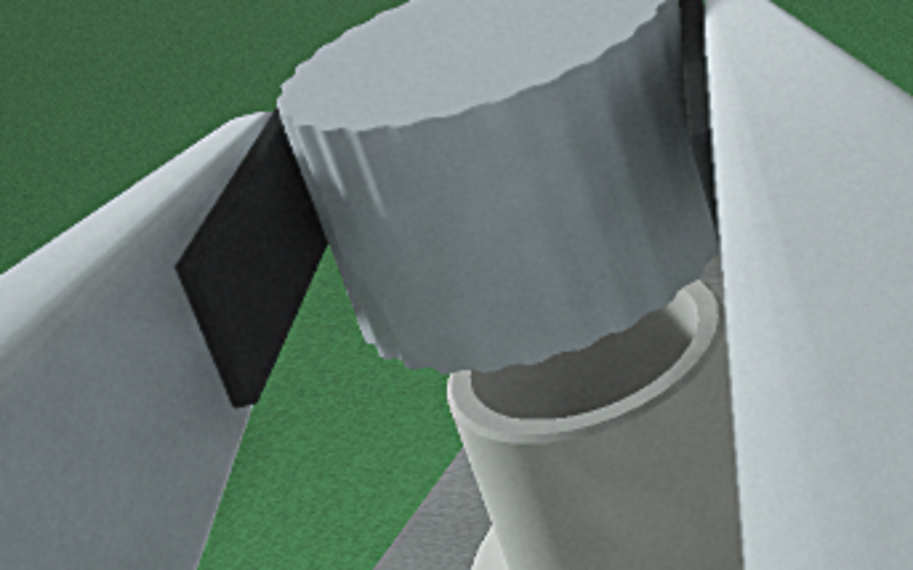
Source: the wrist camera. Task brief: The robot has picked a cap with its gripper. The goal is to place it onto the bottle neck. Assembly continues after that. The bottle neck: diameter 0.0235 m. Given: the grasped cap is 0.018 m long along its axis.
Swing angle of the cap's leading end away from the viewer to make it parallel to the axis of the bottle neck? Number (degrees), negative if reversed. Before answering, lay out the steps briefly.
If it were straight, the cap would be seen about 63° from end-on
It's seen about 63° from end-on
Its top leans 63 - 63 = 0°
=> 0
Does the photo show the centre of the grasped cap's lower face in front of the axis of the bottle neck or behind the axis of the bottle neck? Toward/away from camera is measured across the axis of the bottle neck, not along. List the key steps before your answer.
Leading end at (547, 252), bottle neck at (584, 342)
Gap along the axis ≈ 11.0 mm
Pushed straight on, it lands at (586, 373)
Its miss has a component of 29.8 px toward the viewer
Scale that way ≈ 6.73 px/mm
Offset = 29.8 / 6.73 = 4.4 mm
=> in front
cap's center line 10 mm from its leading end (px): (508, 135)
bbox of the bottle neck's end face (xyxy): [451, 265, 717, 433]
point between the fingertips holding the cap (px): (506, 107)
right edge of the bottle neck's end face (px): (713, 295)
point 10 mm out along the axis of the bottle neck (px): (549, 236)
